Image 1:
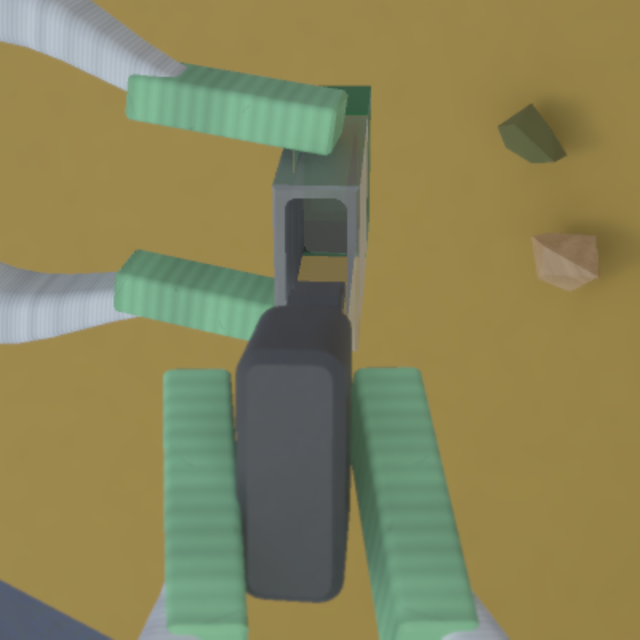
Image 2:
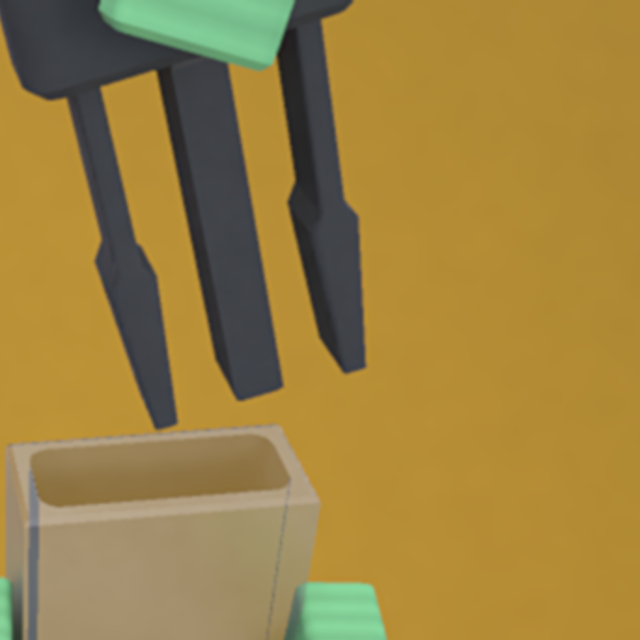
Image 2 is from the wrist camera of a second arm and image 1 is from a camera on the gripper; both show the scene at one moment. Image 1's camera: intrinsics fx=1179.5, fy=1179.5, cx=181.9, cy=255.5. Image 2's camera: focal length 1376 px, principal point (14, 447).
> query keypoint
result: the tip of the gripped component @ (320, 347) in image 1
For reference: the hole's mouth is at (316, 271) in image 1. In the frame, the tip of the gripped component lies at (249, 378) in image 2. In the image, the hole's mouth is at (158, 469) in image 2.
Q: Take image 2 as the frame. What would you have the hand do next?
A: Swing the gripped component's rear end 14° to the right and 4° away from the viewer, pivoting on its tip. Move the gripped component 6.0 mm to the left and 2.9 mm toward the viewer. Then push it straight in.
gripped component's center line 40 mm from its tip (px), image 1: (293, 463)
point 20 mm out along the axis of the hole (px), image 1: (301, 352)
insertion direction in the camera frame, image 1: [0.17, -0.41, 0.89]
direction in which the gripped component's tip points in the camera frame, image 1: [0.17, -0.17, 0.97]
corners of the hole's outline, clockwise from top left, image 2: (26, 450), (267, 432), (296, 488), (41, 508)
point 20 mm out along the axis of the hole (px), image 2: (177, 223)
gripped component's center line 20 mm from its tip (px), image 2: (202, 127)
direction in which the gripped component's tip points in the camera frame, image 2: [0.25, 0.78, 0.57]
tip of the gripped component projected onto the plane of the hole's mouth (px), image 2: (240, 455)
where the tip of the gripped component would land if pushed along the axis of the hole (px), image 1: (324, 320)
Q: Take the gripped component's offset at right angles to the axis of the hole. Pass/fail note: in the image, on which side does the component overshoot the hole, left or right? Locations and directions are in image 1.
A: Right
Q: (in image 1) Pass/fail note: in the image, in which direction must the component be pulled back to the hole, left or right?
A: Left
